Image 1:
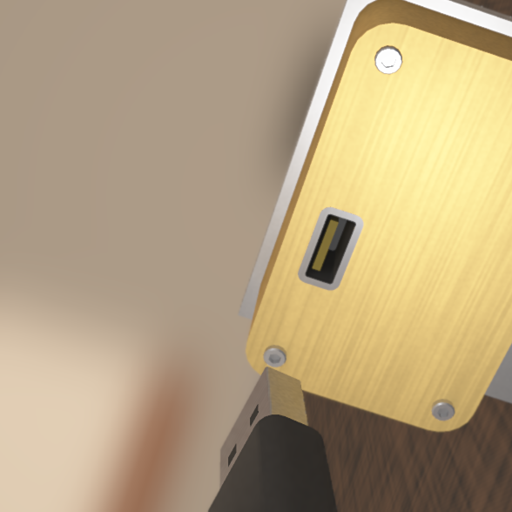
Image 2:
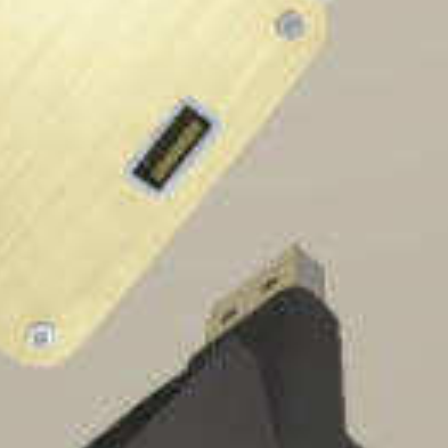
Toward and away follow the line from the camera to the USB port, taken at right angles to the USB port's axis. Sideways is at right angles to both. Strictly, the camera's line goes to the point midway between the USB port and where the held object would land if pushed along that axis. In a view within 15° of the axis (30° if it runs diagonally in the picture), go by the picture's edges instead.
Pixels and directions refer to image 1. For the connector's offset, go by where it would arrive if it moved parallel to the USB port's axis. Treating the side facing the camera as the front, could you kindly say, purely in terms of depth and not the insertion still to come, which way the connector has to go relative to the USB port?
Toward the back
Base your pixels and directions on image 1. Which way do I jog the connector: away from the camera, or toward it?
away
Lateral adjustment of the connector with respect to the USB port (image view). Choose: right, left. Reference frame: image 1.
Right
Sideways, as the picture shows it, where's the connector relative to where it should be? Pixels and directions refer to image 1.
Too far left
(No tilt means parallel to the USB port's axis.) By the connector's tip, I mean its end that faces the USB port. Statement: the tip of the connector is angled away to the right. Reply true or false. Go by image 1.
false
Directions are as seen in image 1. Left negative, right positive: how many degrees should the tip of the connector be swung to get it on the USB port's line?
8°
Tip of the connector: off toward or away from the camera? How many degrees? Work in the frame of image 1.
Away, 10°
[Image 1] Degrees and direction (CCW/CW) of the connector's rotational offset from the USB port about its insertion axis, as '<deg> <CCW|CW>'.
9 CW
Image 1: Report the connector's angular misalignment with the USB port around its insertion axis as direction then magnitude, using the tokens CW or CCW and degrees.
CW 9
